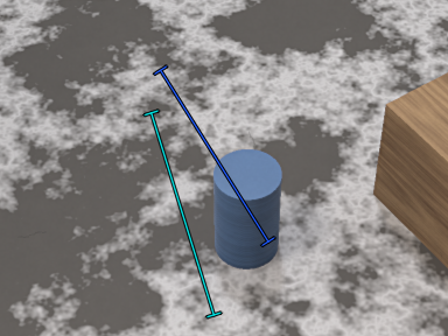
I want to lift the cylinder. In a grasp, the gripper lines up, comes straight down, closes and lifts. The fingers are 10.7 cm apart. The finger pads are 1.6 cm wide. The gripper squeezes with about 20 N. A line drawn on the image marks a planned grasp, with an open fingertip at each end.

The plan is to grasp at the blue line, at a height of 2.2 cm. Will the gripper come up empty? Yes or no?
No
